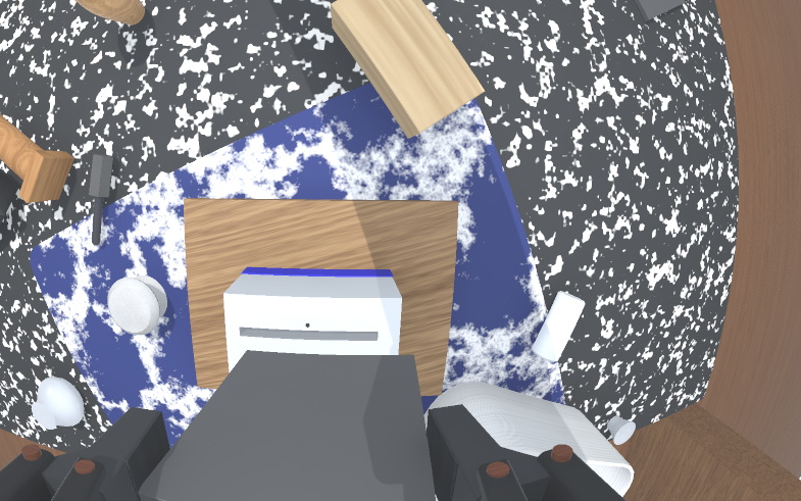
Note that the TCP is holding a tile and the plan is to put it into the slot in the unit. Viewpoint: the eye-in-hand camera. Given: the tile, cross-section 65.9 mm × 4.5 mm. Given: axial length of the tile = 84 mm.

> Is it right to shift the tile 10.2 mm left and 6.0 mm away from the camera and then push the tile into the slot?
Not yet. Swing the tile's rear end 5 degrees right, pivoting on its leading end. Twist it 2 degrees clockwise, as seen from its rear end. Then make that move, and slide it straight in.
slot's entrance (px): x=307, y=335
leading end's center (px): x=328, y=359
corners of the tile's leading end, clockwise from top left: x=247, y=349, x=414, y=354, x=413, y=364, x=248, y=359
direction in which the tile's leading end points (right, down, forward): [0.14, -0.06, 0.99]
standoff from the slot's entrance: 33.2 mm
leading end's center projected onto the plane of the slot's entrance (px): x=330, y=326
